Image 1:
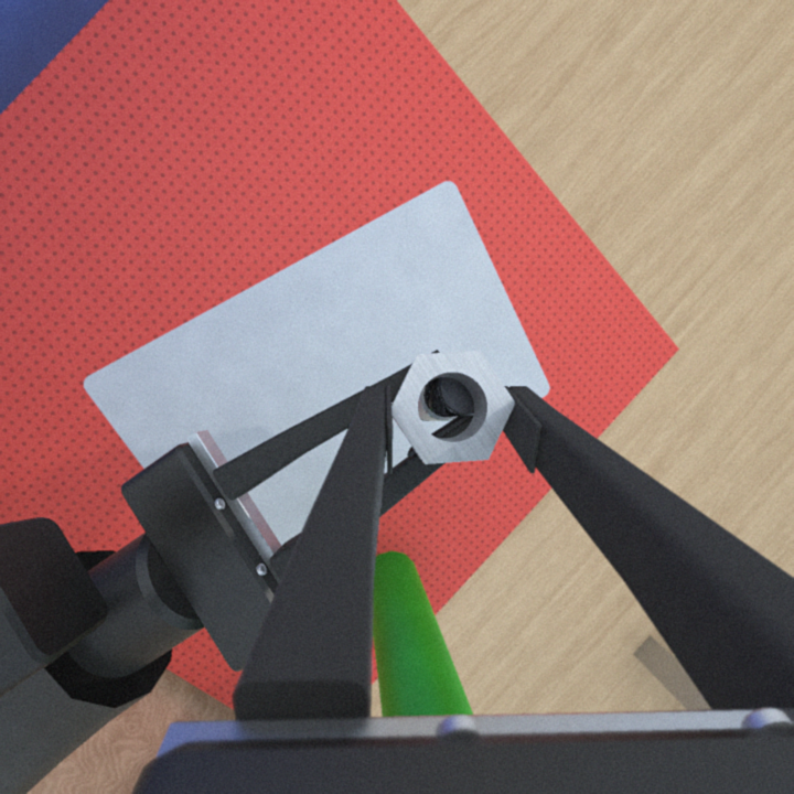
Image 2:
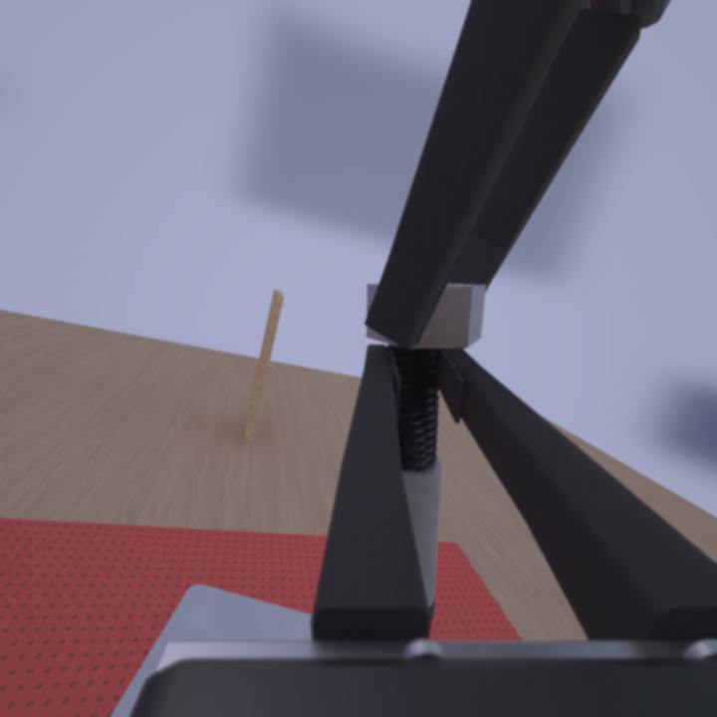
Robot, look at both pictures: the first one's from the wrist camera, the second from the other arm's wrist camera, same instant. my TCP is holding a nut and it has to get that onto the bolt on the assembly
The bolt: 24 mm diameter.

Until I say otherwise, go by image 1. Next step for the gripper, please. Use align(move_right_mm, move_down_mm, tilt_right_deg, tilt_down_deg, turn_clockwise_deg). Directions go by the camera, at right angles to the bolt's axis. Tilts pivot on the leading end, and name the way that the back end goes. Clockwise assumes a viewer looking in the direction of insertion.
align(9.8, -8.4, 0, -1, 0)
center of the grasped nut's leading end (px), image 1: (443, 407)
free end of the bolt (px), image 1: (467, 387)
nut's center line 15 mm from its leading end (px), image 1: (450, 407)
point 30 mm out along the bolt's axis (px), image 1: (487, 379)
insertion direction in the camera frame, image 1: [-0.03, 0.07, 1.00]
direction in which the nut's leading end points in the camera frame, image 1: [-0.02, 0.06, 1.00]
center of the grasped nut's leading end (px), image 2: (423, 338)
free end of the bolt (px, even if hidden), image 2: (414, 334)
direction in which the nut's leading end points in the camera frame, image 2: [-0.01, 0.98, 0.21]
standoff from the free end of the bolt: 1 mm
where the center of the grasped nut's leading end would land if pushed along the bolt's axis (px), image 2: (423, 339)
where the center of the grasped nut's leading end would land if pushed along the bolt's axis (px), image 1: (443, 407)
